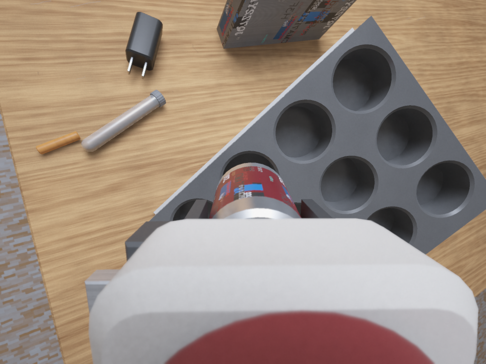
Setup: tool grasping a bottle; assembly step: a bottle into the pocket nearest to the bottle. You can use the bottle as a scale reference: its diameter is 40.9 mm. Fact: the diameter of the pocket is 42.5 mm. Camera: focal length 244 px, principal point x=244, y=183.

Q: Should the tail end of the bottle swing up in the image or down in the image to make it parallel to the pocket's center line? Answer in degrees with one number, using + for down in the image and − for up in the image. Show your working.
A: Leading end at x=250, y=195
20 mm back along its center line: x=252, y=210
If it were straight, that would be at x=252, y=205
The difference has a component of 5.3 px down in the image
At about 1.87 px/mm, that's 5.3 / 1.87 = 2.8 mm
Its tail end leans asin(2.8 / 20) = 8° that way, so its leading end points up in the image
Answer: -8

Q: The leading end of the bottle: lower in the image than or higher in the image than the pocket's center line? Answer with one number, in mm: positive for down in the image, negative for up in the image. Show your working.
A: Leading end at x=250, y=195, pocket at x=249, y=181
Gap along the axis ≈ 43.3 mm
Pushed straight in, it lands at x=248, y=181
Its miss has a component of 0.2 px up in the image
Scale that way ≈ 1.28 px/mm
Offset = 0.2 / 1.28 = 0.2 mm
Answer: -0.2

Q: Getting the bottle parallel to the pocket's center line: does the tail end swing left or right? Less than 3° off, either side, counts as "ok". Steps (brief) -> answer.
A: Leading end at x=250, y=195
20 mm back along its center line: x=252, y=210
If it were straight, that would be at x=252, y=205
The difference has a component of 0.2 px left
At about 1.96 px/mm, that's 0.2 / 1.96 = 0.1 mm
Its tail end leans asin(0.1 / 20) = 0° that way
Answer: ok

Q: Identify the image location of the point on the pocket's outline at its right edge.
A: x=277, y=181

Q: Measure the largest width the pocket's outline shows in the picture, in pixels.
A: 55 px

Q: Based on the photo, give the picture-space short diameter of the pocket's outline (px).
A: 54 px

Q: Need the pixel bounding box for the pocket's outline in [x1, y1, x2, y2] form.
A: [222, 153, 277, 207]

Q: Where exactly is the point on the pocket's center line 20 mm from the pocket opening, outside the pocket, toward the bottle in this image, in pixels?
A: x=251, y=187
